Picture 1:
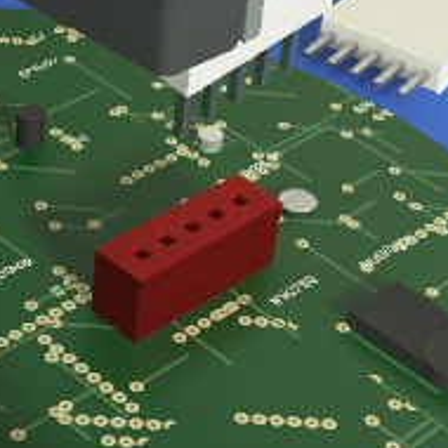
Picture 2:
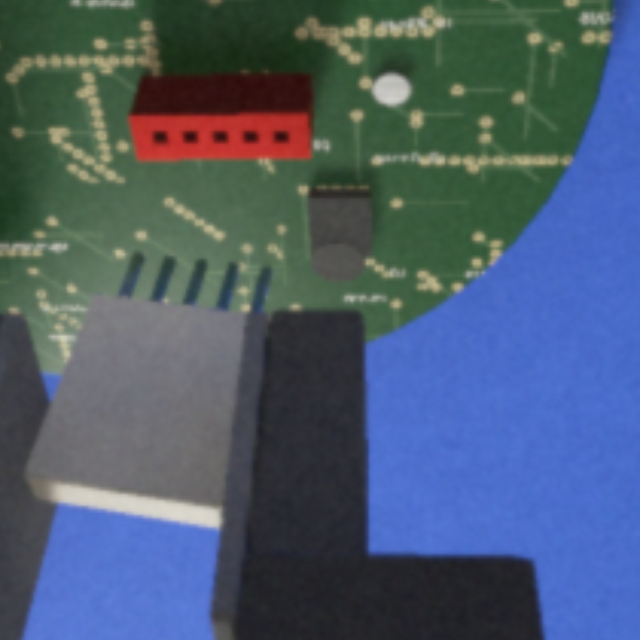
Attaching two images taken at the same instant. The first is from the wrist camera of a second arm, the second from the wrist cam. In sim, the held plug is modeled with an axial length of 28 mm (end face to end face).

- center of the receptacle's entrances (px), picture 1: [191, 225]
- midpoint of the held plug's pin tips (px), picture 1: [234, 98]
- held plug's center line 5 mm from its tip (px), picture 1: [240, 57]
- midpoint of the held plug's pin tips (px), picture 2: [202, 262]
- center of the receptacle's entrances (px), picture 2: [220, 137]
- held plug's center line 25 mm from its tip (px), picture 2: [133, 475]
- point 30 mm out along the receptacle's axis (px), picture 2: [181, 335]
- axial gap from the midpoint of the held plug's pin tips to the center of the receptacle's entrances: 16.9 mm
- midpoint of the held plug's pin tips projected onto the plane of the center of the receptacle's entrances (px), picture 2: [221, 159]
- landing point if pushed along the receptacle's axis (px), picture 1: [214, 242]

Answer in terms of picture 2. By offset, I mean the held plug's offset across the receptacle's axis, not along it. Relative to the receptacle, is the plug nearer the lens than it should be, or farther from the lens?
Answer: Farther

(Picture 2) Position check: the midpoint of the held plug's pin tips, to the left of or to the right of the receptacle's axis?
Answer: right

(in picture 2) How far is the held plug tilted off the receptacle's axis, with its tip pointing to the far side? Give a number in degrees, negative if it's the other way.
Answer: -8

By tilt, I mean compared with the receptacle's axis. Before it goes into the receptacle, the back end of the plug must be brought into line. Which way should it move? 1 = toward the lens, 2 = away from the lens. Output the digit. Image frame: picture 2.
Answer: 1

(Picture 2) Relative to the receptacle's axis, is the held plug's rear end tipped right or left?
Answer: left
